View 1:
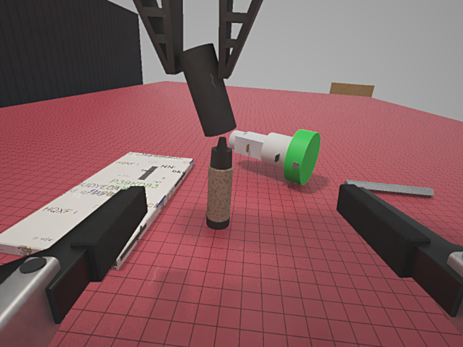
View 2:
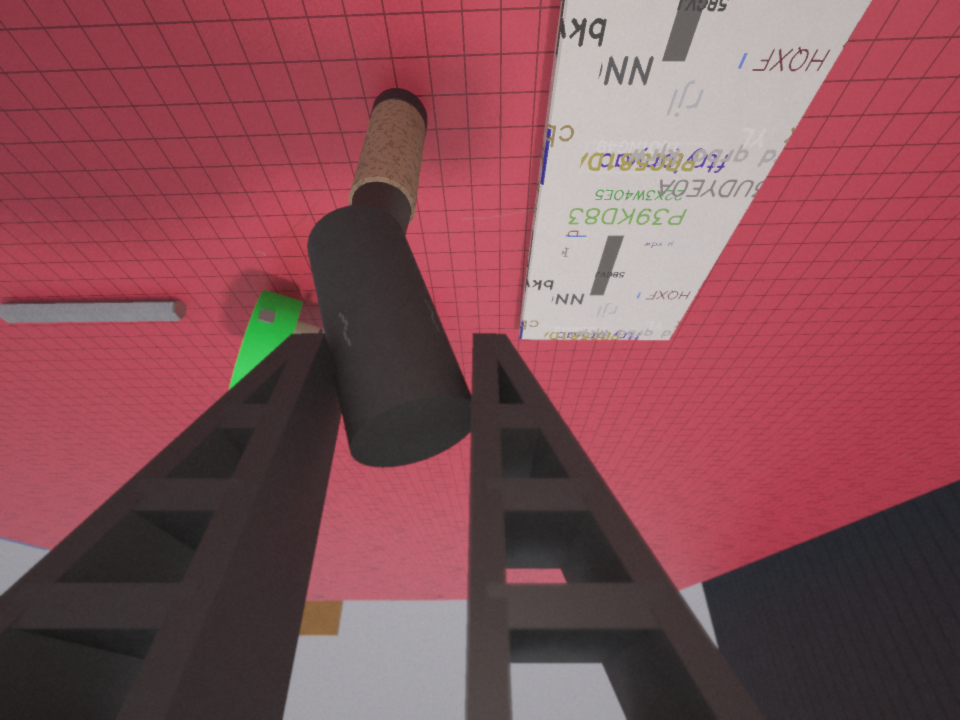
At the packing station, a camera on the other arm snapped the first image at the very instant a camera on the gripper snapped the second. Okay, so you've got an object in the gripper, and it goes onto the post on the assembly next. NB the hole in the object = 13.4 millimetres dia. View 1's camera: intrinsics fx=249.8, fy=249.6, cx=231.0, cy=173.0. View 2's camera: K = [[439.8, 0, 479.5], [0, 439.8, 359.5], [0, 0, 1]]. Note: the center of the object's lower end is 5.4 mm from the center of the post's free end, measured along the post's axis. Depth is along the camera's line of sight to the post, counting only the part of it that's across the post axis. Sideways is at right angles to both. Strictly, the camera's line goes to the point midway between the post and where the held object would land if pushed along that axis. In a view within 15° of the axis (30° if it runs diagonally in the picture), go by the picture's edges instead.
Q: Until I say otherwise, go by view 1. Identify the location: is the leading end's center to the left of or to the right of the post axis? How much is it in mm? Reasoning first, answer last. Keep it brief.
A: Leading end at (220, 131), post at (222, 137)
Gap along the axis ≈ 5.4 mm
Pushed straight on, it lands at (220, 141)
Its miss has a component of 2.1 px left
Scale that way ≈ 1.9 px/mm
Offset = 2.1 / 1.9 = 1.1 mm
Answer: left, 1.1 mm
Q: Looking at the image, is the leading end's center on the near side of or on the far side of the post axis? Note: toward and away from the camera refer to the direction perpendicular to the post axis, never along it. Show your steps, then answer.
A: View 1: leading end at (220, 131), post at (222, 137)
View 2: leading end at (357, 246), post at (371, 259)
Let g be the gap along the axis, d the offset away from view 1's camera, and s the offset to the right in view 1
s ≈ -1.1 mm
In view 1 it looks 3.1 mm out along the axis: 0.96 g + 0.27 d = 3.1
In view 2 it looks -2.7 mm across the axis (right is positive): 0.46 d - 0.89 s = -2.7
Solving: g = 5.5 mm, d = -8.0 mm
Answer: near side
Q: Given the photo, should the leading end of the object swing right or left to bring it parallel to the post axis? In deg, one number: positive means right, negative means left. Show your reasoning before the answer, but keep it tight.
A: Leading end at (220, 131)
30 mm back along its center line: (201, 69)
If it were straight, that would be at (224, 66)
The difference has a component of 22.7 px left
At about 2.19 px/mm, that's 22.7 / 2.19 = 10.4 mm
Its rear end leans asin(10.4 / 30) = 20° that way, so its leading end points right
Answer: -20
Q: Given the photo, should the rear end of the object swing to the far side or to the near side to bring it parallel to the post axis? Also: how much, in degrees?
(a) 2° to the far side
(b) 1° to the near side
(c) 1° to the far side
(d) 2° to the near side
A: d
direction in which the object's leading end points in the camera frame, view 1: [0.28, 0.89, 0.36]
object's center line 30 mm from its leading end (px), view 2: (400, 381)
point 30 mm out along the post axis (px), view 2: (344, 390)
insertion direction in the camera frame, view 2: [0.00, -0.82, 0.57]
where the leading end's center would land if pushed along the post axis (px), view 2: (362, 226)
